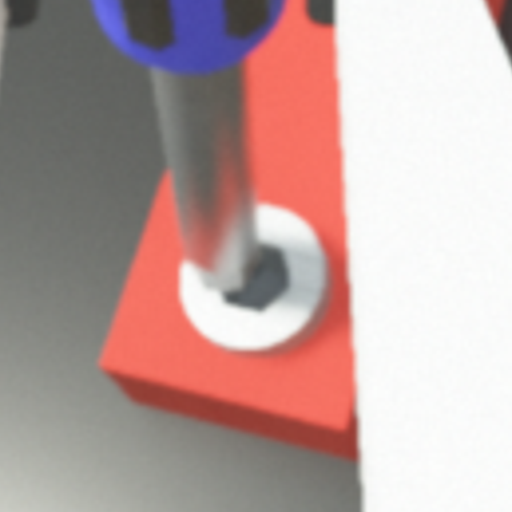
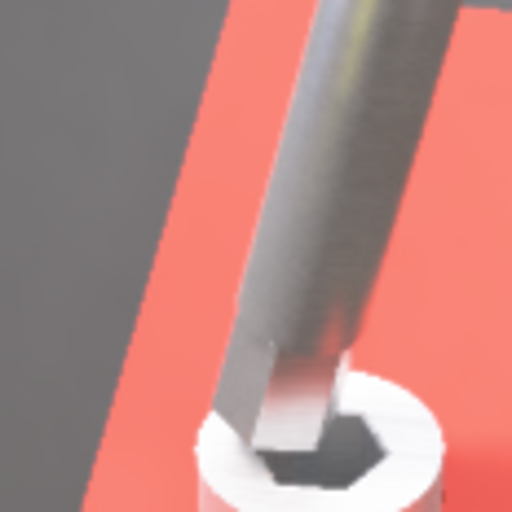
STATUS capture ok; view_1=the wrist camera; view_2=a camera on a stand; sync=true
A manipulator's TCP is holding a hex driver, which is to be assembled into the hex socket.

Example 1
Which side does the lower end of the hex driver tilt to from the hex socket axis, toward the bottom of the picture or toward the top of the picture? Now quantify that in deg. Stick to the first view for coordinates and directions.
5 degrees up
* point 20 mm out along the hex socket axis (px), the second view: [318, 220]
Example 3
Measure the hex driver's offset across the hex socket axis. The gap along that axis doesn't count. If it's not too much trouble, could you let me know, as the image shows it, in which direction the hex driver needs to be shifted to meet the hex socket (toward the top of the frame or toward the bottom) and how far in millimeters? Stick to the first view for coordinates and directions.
Toward the bottom of the frame, 1.7 mm
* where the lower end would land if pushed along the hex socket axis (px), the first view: [226, 264]
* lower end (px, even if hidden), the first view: [222, 258]
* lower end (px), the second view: [271, 415]
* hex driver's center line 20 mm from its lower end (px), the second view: [333, 200]
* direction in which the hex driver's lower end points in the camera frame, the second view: [-0.24, 0.75, 0.62]
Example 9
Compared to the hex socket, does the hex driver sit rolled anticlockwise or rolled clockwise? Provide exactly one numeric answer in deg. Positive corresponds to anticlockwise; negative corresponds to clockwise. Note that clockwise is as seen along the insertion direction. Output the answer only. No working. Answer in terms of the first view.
18
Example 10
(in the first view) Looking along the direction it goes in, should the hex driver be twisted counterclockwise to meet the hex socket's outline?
No.
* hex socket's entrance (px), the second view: [320, 447]
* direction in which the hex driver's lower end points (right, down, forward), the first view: [0.03, 0.45, 0.89]
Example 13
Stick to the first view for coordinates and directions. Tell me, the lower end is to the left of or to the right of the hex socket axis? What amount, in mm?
3.1 mm left
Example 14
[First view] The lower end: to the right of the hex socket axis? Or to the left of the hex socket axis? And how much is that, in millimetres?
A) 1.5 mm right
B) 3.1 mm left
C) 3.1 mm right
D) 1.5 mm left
B
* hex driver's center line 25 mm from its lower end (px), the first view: [215, 195]
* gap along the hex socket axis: 2.0 mm
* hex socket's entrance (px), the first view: [252, 275]
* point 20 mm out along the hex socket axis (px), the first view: [211, 214]
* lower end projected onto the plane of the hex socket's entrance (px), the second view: [272, 437]
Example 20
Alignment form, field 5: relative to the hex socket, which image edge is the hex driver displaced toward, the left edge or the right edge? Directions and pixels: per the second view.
Left edge
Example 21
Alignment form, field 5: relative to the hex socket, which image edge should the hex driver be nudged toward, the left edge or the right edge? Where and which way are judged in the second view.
Right edge
